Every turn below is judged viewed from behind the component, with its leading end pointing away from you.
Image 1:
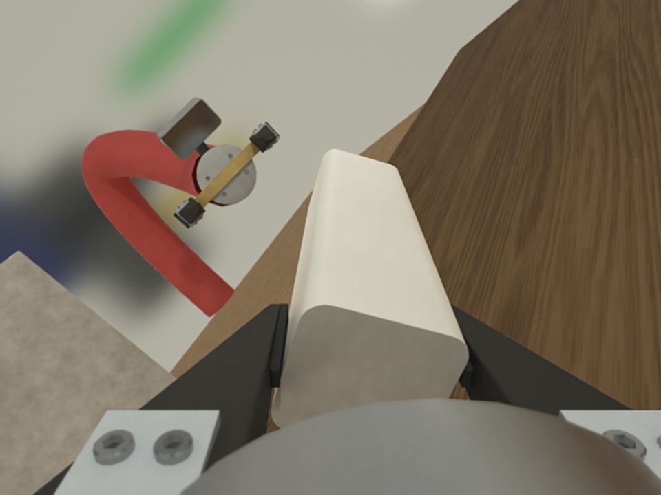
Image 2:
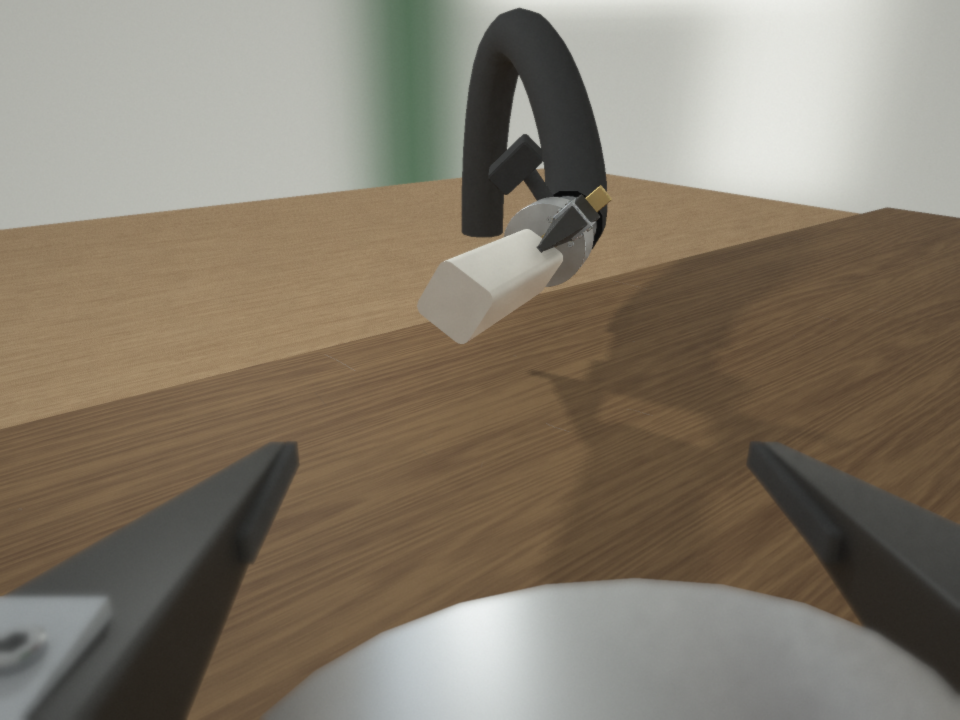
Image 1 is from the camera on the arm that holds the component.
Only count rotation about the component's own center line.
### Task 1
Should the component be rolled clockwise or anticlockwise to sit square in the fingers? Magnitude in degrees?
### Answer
Anticlockwise, 15°
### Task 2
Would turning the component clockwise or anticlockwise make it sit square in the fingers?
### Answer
Anticlockwise
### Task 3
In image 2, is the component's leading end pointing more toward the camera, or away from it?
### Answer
Toward
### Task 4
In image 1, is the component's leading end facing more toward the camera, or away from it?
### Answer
Away
